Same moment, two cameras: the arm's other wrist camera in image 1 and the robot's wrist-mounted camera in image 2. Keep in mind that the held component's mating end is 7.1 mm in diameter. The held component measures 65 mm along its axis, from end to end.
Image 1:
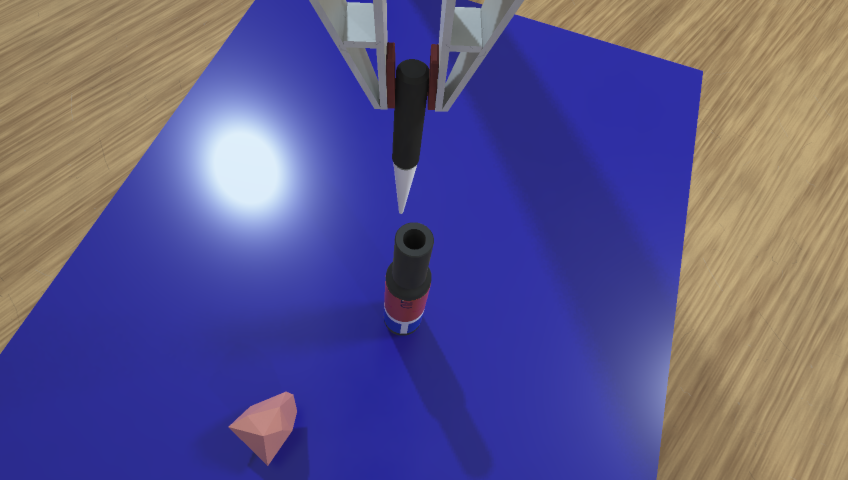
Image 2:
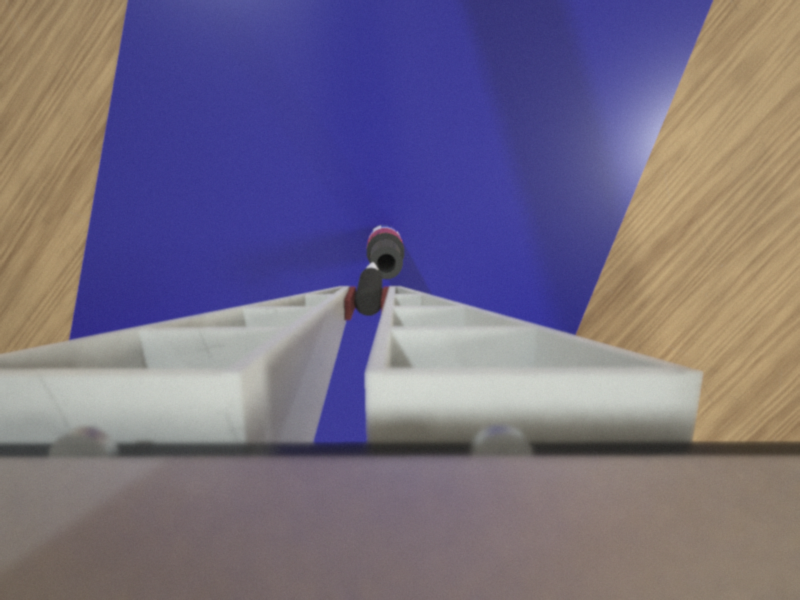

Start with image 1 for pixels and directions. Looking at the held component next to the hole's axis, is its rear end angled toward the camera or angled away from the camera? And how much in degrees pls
0°
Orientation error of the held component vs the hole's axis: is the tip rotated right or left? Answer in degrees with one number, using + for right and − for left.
0
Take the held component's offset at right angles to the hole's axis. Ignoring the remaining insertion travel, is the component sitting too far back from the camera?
Yes.
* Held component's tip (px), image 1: (401, 212)
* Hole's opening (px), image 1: (414, 239)
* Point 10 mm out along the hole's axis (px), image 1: (416, 226)
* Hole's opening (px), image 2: (386, 263)
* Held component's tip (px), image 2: (372, 264)
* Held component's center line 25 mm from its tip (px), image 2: (371, 275)
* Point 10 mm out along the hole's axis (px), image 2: (386, 267)
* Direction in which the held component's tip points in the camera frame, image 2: [-0.04, -0.23, 0.97]
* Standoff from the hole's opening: 1.56 cm
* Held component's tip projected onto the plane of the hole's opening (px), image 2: (373, 258)
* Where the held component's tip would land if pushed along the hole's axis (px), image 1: (399, 233)
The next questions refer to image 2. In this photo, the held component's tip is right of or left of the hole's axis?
Left
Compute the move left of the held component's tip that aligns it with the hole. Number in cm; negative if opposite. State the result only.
-0.56
